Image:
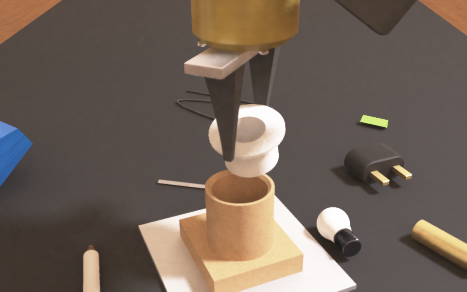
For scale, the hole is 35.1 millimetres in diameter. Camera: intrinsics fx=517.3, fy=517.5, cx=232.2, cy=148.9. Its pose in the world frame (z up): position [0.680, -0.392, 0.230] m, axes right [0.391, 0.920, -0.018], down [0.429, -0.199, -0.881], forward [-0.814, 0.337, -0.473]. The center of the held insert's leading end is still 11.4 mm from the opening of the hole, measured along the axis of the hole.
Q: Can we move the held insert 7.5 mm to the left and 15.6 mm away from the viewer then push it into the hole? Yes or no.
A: No. That move goes the wrong way. Swing the held insert's rear end 7 degrees to the right and 16 degrees away from the viewer, pivoting on its leading end. Shift the held insert 7.5 mm to the left and 15.6 mm toward the viewer. Then guide it straight in.
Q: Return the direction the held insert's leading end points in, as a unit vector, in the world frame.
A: [-0.20, 0.23, -0.95]
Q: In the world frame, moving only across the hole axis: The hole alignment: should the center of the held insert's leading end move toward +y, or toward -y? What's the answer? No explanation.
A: -y
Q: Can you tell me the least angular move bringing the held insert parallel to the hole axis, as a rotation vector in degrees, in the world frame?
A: [-13, -12, 0]
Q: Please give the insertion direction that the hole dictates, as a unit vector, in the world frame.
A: [0.00, 0.00, -1.00]
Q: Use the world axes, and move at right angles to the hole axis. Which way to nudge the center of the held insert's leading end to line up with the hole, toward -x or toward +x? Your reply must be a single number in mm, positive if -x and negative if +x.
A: -11.2
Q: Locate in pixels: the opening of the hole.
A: (239, 185)
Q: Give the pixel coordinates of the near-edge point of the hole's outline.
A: (239, 201)
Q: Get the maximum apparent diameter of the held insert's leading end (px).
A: 54 px
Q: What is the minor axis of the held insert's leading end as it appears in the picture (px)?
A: 38 px
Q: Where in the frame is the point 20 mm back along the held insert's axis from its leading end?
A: (247, 134)
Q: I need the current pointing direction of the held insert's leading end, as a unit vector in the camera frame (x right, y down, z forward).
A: [0.15, 0.71, 0.69]
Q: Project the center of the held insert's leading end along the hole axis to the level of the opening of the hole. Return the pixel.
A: (251, 172)
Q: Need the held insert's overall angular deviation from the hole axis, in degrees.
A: 18 degrees
